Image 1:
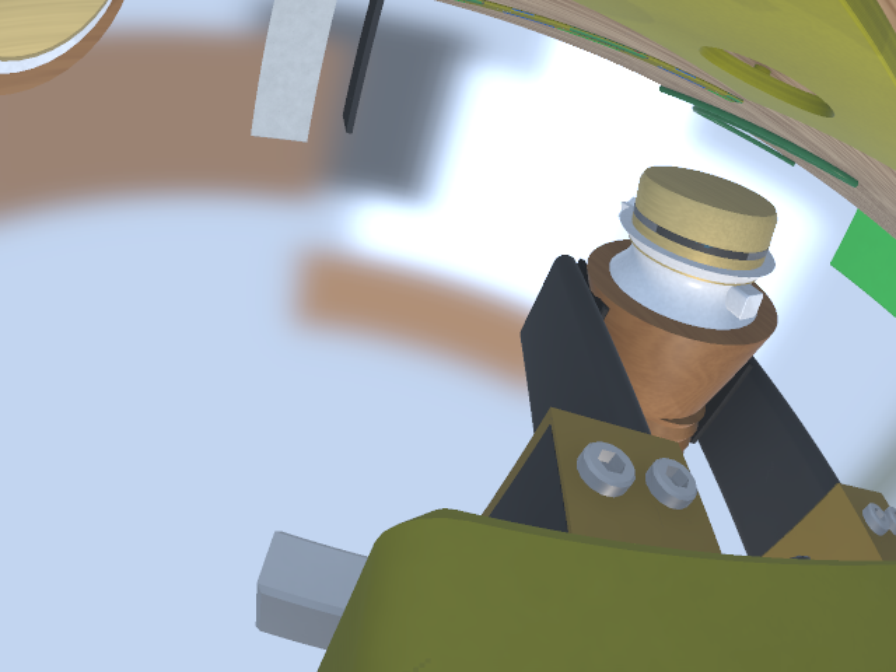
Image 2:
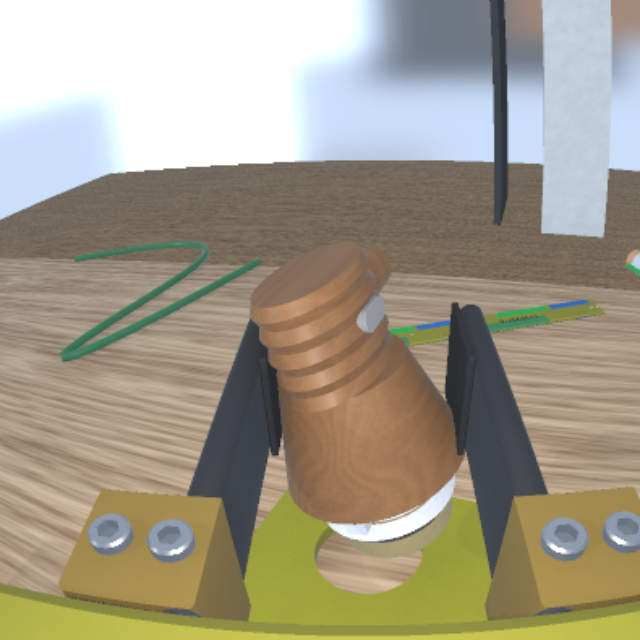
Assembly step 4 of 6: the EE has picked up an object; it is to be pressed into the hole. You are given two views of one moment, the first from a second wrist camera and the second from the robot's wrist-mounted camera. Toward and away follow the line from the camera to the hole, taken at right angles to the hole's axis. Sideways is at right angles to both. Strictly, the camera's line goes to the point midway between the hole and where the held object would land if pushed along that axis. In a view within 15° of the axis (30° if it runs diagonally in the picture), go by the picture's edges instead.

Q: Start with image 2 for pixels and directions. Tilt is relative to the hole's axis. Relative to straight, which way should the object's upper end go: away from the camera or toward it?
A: Its upper end should go toward the camera.

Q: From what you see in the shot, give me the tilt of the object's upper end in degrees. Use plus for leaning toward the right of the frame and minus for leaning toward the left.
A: -13.0°

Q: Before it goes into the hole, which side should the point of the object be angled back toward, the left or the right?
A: It should be angled back toward the left.

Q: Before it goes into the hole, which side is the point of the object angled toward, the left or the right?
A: It's angled toward the right.

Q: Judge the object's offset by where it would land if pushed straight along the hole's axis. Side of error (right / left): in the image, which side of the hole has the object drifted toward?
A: Right

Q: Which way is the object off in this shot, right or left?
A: It's off to the right.

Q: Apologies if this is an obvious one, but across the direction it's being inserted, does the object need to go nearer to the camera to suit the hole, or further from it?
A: further
